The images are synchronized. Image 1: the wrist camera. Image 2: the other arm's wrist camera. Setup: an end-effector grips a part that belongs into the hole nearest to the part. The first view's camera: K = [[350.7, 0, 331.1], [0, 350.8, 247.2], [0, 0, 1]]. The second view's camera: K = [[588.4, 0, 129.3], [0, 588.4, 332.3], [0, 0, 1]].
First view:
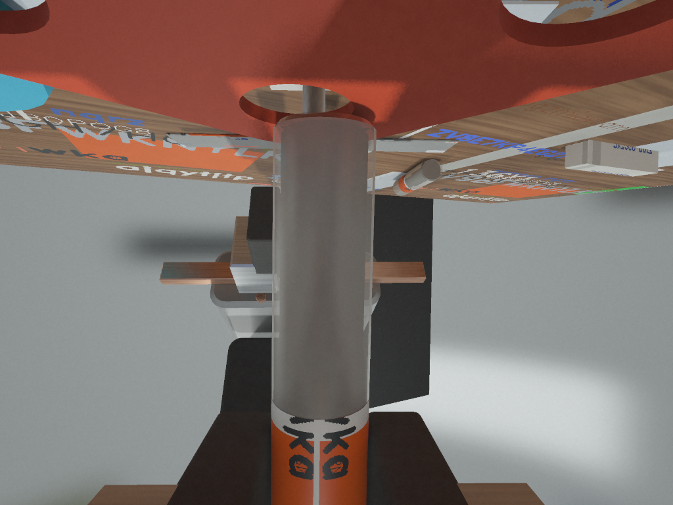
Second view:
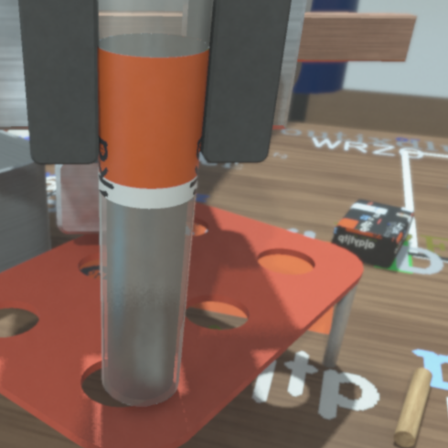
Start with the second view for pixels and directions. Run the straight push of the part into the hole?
Not yet. Tilt the part's tail end 3° farther from the camera, pivoting on its tip. Move the part 4.7 mm left and 2.4 mm farther from the camera. Then push it straight in.
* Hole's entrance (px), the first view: (297, 108)
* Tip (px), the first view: (325, 125)
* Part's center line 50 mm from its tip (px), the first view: (320, 409)
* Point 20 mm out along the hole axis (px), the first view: (295, 233)
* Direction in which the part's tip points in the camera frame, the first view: [0.02, -1.00, -0.08]
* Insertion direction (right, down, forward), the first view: [0.01, -1.00, -0.03]
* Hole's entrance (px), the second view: (119, 381)
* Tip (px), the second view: (140, 382)
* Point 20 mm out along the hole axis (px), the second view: (120, 307)
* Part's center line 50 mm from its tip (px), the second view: (148, 169)
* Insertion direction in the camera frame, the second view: [-0.02, 0.83, 0.56]
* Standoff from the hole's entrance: 1.7 mm
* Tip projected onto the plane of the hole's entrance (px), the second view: (140, 388)
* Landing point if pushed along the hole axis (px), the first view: (325, 115)
